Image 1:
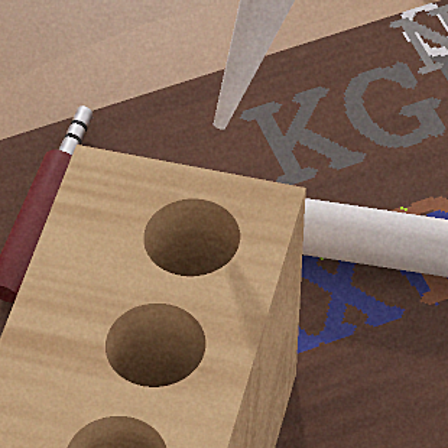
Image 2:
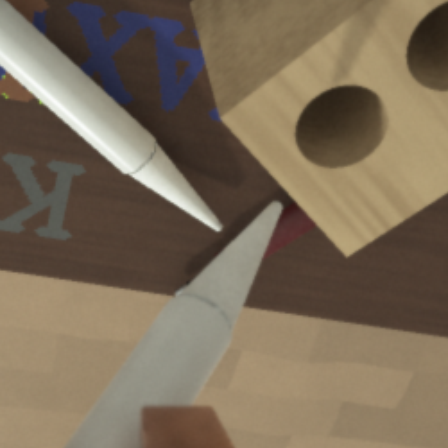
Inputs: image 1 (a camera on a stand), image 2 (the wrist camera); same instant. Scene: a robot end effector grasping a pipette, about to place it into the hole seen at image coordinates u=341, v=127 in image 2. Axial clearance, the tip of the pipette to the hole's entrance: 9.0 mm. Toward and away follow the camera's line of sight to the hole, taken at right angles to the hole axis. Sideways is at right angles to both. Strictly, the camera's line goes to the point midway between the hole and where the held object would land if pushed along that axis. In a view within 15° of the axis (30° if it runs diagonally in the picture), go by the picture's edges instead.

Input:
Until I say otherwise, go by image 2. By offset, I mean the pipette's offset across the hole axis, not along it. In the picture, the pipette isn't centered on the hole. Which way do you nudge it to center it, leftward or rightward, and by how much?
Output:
Rightward, 13 mm

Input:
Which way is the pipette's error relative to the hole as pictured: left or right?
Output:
Left

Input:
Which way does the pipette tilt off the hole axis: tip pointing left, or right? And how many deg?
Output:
Right, 32 deg

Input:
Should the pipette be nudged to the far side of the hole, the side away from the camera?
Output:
No

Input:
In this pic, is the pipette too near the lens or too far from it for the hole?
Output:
Too far
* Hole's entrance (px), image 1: [191, 237]
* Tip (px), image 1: [219, 126]
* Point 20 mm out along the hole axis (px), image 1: [186, 143]
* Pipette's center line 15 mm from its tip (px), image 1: [255, 28]
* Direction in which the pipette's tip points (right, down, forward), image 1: [-0.33, 0.73, 0.60]
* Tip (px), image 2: [276, 206]
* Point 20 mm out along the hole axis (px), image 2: [374, 195]
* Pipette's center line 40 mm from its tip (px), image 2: [155, 387]
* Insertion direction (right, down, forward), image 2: [0.00, -0.62, 0.79]
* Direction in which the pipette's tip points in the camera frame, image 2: [0.52, -0.64, 0.57]
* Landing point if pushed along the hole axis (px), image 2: [267, 176]
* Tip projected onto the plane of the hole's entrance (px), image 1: [220, 168]

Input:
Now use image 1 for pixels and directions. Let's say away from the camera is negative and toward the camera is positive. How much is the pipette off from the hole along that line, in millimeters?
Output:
-13 mm

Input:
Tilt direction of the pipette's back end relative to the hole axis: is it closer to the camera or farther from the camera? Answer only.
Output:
Farther
